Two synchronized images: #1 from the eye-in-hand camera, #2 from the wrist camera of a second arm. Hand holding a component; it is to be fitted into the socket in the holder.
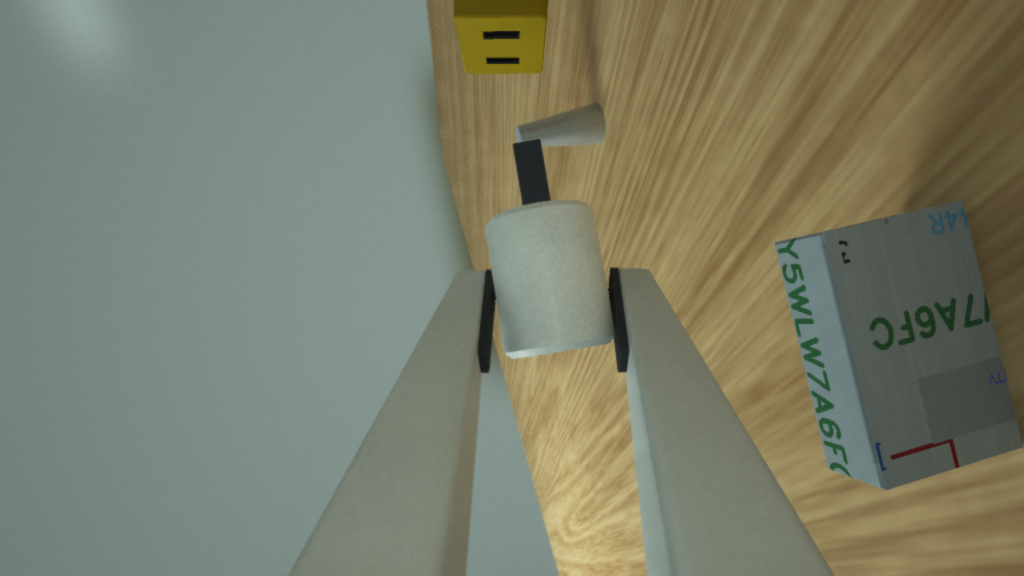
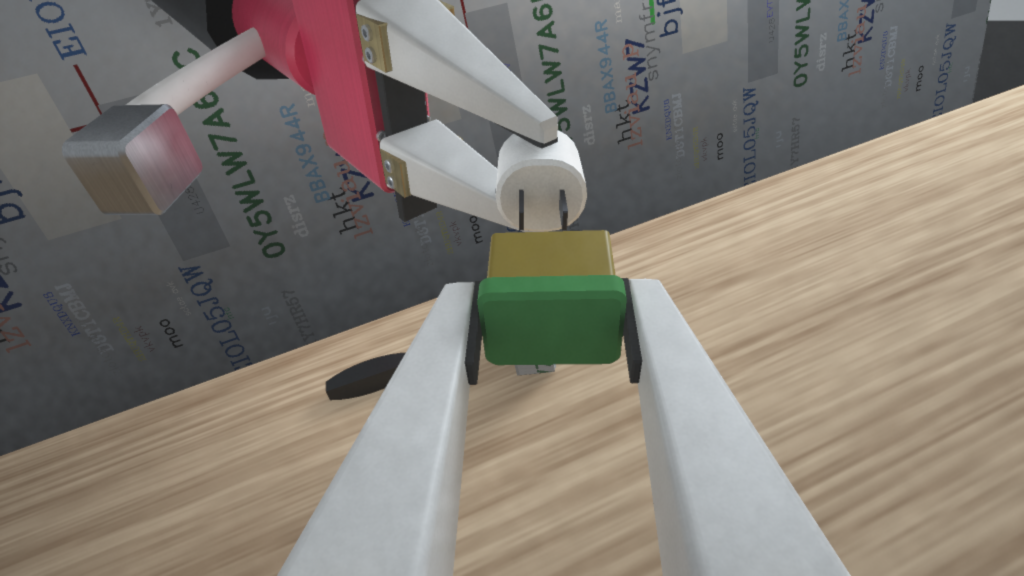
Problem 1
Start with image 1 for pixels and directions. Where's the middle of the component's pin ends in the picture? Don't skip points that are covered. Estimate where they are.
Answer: [527, 151]
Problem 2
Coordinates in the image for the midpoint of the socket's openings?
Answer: [502, 48]
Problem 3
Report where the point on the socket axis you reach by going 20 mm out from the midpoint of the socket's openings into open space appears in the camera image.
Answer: [502, 129]
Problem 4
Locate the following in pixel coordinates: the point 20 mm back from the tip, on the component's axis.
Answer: [541, 234]
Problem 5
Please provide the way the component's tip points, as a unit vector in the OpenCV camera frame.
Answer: [-0.16, -0.98, 0.10]
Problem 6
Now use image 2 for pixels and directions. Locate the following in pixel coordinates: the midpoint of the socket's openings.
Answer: [550, 263]
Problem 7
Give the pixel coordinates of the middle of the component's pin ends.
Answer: [543, 221]
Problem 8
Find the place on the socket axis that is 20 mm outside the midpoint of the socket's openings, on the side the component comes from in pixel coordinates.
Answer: [549, 216]
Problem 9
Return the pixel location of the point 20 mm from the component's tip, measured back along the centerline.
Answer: [540, 192]
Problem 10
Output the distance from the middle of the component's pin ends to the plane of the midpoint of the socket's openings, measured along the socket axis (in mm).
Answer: 25.8
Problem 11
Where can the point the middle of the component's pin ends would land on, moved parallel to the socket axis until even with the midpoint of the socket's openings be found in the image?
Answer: [543, 281]
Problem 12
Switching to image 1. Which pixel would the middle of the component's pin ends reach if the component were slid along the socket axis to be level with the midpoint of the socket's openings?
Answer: [527, 44]
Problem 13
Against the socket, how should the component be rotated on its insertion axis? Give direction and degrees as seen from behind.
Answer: Clockwise 3.0°
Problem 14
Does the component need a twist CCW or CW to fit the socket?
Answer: It needs a 3.0° twist CW.
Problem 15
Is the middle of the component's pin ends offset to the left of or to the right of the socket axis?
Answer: Right
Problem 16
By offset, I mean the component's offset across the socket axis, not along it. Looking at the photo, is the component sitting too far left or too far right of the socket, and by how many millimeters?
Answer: Too far right, 6.0 mm
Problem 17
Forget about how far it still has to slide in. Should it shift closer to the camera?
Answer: No
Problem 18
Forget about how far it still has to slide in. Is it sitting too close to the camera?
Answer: Yes
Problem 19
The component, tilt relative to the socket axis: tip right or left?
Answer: Left
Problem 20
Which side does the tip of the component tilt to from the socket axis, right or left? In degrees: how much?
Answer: 8.9° left
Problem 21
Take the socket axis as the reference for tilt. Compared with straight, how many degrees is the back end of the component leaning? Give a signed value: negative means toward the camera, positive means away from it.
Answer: -2.3°
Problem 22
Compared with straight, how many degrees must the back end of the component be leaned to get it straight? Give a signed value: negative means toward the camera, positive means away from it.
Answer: +2.3°
